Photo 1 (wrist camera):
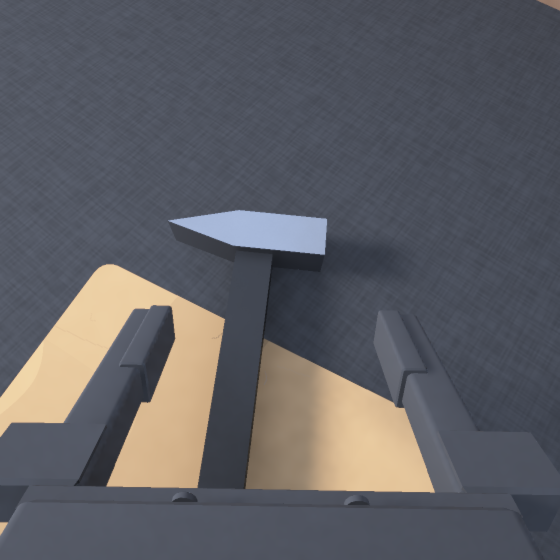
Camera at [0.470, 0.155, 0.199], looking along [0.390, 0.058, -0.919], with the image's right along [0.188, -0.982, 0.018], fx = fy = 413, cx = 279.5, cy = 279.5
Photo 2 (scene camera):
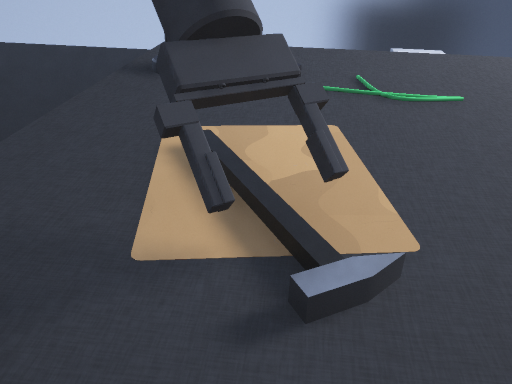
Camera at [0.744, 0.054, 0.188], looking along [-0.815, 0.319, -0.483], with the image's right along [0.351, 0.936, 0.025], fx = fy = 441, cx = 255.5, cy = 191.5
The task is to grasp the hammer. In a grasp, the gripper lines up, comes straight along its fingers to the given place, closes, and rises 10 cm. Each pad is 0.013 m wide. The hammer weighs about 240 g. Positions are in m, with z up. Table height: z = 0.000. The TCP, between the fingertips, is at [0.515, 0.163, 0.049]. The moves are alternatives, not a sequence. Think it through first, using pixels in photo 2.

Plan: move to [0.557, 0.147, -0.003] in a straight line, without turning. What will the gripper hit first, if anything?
Path of the gripper's tip: [283, 190] to [282, 299]
Height above the table: 0.049 m to -0.003 m
After 0.044 m, a finger hits the hammer at [320, 235].
Answer: The hammer

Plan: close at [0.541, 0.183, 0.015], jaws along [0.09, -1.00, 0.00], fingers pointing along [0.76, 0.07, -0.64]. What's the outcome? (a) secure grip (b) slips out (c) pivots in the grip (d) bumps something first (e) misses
Open fingertips: [272, 265] and [369, 237]
Their height above the table: 0.015 m
Way in: clear.
The fingers overlap it by 0.009 m from their tips.
Width at the pads: 0.017 m
Once gripped, the pads press on it head-on.
Weight: about 240 g
Center of mass: [322, 262]
The pads can hold that.
Answer: a

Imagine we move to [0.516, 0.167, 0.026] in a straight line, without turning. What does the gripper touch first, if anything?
Path of the gripper's tip: [283, 190] to [287, 220]
Height above the table: 0.049 m to 0.026 m
Nothing is in the way.
Answer: Nothing
